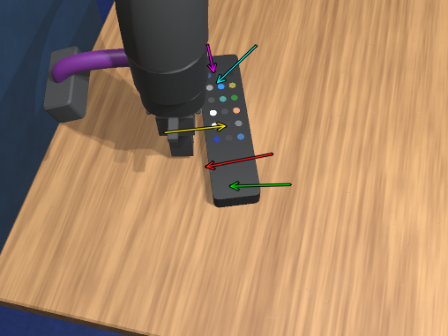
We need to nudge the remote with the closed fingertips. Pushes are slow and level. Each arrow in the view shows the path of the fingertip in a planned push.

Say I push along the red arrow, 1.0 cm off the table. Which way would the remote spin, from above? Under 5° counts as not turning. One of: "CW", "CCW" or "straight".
CW
